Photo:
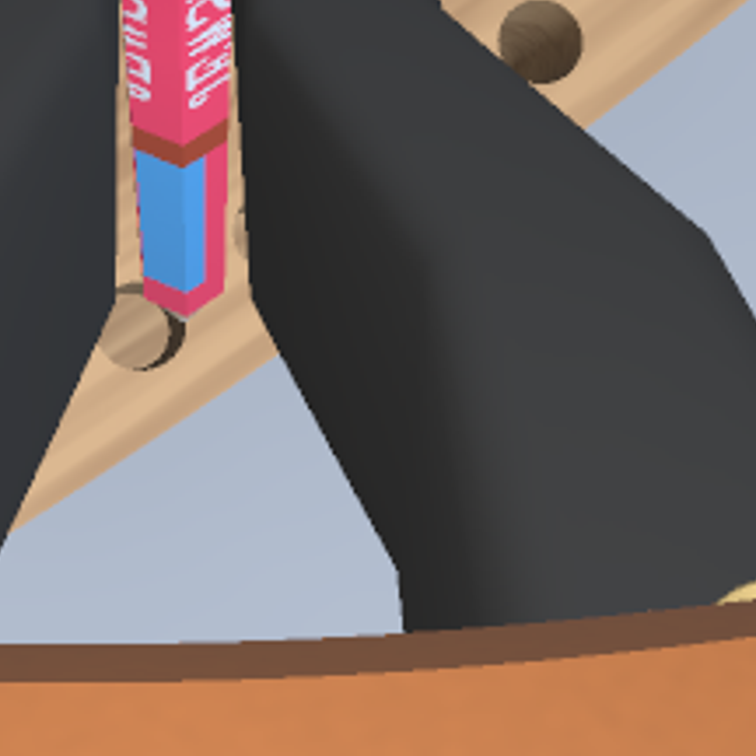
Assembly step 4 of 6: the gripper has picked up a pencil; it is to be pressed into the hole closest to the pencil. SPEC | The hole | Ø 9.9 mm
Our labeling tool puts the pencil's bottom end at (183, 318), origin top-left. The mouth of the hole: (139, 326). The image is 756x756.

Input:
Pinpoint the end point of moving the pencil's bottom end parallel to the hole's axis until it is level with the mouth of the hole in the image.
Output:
(167, 325)

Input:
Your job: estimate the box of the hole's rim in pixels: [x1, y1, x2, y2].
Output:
[93, 281, 185, 370]

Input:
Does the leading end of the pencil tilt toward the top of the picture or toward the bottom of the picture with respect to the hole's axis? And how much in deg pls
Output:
18.3 degrees down

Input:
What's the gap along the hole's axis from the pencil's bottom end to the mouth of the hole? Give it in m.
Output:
Unclear from nearly end-on: probably 0.023 to 0.046 m. A side view would settle it.

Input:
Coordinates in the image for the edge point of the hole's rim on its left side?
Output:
(93, 325)

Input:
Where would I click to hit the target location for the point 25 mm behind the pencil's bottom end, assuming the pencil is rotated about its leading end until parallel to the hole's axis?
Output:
(200, 311)

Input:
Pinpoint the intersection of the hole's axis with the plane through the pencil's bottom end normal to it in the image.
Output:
(151, 319)

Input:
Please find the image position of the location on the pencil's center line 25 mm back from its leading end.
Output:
(180, 217)

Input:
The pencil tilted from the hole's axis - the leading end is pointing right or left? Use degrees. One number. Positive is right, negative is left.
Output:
3.6

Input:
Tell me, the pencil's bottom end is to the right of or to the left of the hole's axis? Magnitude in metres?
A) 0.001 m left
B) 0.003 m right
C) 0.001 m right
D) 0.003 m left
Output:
B
